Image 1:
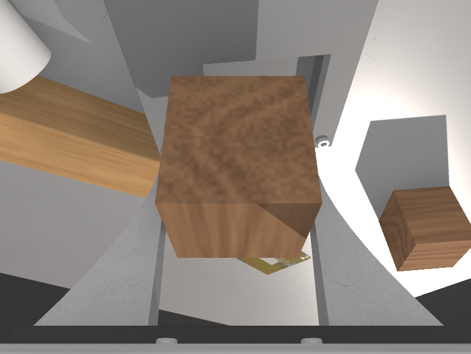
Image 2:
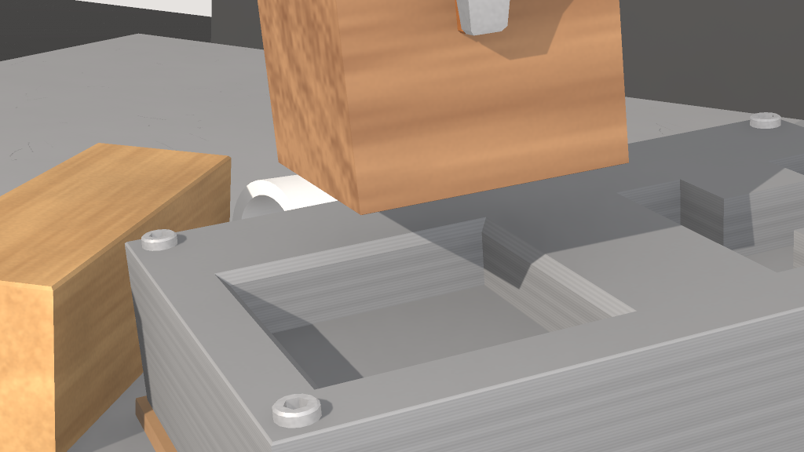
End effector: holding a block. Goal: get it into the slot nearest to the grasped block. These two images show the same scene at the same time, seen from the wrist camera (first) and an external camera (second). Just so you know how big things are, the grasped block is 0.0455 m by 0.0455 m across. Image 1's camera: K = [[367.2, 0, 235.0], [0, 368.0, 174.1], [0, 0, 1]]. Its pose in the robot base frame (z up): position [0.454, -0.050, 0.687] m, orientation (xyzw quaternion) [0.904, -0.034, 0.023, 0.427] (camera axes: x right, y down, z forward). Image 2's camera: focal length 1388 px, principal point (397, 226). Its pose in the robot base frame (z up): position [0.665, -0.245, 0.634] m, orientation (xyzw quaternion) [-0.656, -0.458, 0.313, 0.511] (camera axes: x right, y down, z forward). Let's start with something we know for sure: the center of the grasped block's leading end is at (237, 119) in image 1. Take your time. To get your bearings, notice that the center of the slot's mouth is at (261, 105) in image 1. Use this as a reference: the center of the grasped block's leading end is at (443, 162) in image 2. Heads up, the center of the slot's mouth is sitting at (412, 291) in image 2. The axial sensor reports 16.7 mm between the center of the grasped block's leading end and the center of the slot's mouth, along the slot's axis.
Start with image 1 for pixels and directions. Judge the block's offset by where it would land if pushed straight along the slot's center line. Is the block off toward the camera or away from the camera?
toward the camera
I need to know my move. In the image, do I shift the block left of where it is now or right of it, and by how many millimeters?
Right of it, 10.6 mm
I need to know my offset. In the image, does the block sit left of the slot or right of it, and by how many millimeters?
Left of it, 10.6 mm
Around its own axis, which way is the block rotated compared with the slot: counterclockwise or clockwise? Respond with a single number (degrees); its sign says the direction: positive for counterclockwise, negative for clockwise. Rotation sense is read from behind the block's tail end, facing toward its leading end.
-1.8
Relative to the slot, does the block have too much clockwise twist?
Yes.
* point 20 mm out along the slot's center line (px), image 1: (267, 141)
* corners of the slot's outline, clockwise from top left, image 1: (201, 67), (325, 58), (308, 134), (212, 142)
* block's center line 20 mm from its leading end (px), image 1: (237, 161)
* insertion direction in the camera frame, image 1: [-0.07, -0.85, 0.52]
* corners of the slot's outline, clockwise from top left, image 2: (228, 274), (481, 221), (618, 309), (323, 381)
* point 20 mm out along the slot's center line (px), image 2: (403, 174)
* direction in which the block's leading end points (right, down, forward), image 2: [0.10, 0.96, 0.27]
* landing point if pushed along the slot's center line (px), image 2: (449, 255)
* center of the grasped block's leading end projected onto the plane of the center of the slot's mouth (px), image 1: (234, 88)
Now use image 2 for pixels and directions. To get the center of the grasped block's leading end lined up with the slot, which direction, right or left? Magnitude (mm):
6.6 mm left
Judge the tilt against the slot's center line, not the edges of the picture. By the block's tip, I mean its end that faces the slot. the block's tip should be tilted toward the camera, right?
no
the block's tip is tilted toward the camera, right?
yes
